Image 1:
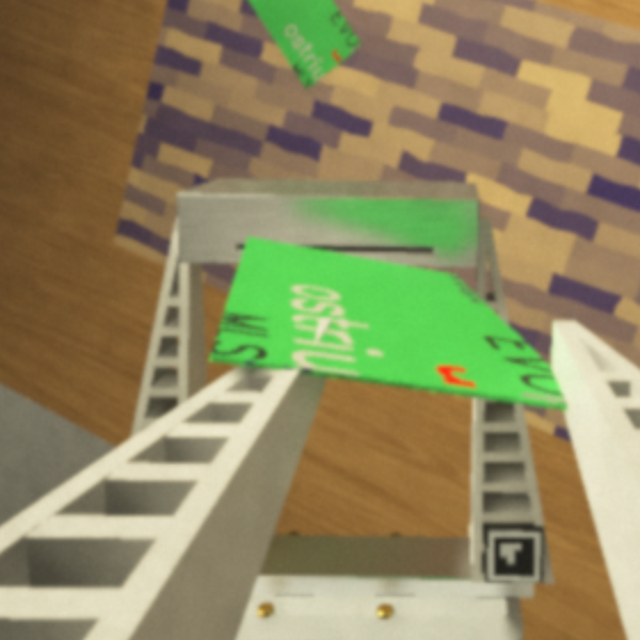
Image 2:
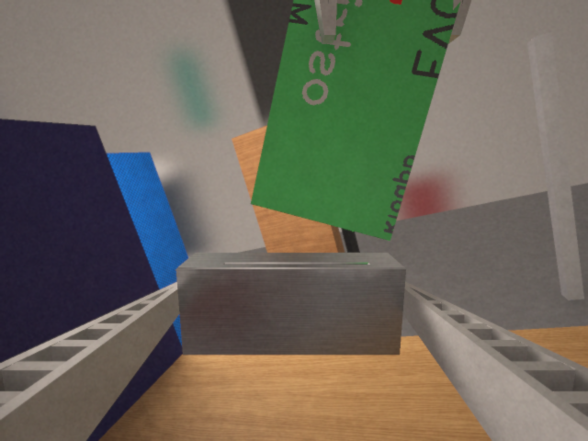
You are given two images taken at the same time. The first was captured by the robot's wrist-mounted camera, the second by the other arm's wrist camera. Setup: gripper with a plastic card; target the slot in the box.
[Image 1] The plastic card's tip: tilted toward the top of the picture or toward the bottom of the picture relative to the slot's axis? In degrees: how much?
Down, 1 degree
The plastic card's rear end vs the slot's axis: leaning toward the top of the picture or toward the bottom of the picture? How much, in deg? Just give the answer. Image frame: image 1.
Up, 1 degree
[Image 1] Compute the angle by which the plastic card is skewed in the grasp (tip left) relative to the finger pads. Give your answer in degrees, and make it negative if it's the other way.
+13
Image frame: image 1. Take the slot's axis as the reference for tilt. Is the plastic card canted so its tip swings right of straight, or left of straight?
Left
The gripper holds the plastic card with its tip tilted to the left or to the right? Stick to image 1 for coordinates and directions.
The tip is tilted to the left.
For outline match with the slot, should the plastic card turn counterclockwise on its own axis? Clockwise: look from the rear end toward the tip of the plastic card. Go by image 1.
Yes
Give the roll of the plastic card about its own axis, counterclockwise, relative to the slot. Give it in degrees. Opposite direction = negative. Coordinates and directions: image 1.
-13
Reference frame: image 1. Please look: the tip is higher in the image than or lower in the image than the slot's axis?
Higher
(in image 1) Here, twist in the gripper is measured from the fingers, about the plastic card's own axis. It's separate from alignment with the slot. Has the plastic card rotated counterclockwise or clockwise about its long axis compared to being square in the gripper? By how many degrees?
Clockwise, 12 degrees
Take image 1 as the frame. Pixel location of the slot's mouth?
(335, 249)
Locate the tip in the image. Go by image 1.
(355, 257)
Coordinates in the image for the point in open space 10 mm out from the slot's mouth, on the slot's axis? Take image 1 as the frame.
(329, 257)
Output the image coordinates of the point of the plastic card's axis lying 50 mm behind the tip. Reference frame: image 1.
(380, 312)
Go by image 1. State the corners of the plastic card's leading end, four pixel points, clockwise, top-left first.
(253, 237), (450, 273), (450, 276), (253, 240)
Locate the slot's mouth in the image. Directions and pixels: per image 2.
(296, 263)
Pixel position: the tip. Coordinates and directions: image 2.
(317, 221)
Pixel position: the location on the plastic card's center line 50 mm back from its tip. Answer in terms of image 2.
(351, 83)
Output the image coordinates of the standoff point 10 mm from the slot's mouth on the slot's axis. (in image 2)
(296, 237)
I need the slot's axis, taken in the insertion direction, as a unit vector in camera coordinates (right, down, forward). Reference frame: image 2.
[0.00, 0.98, 0.18]
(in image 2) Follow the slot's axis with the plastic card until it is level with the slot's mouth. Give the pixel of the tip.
(316, 262)
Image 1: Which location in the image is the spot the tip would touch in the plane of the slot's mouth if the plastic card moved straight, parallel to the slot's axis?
(363, 244)
